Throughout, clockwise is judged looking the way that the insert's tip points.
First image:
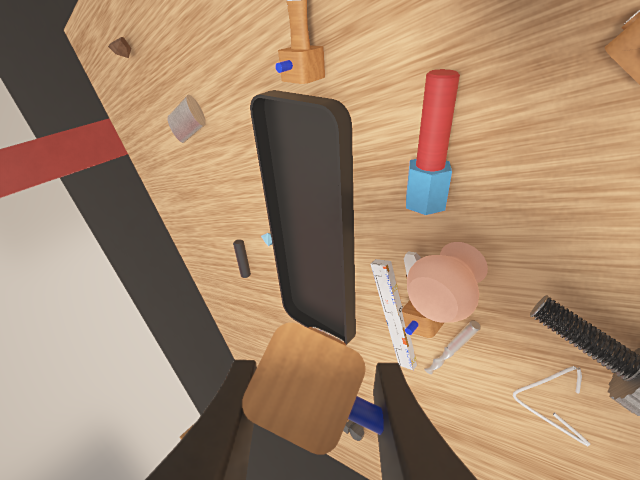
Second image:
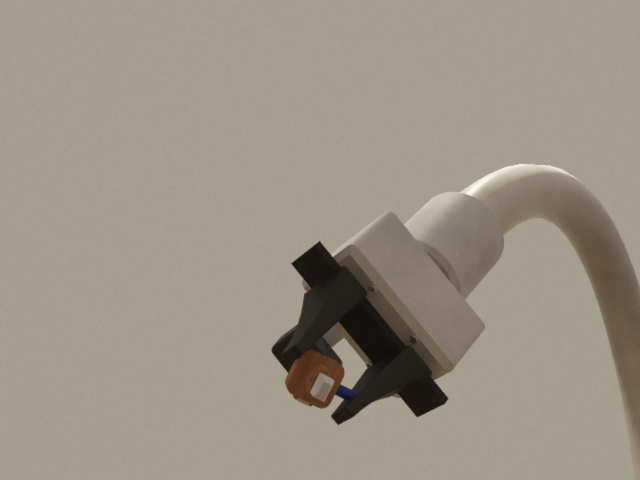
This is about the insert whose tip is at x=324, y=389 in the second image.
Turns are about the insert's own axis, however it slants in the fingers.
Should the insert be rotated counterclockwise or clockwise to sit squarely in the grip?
Counterclockwise
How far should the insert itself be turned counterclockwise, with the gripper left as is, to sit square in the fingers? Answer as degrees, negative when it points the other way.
23
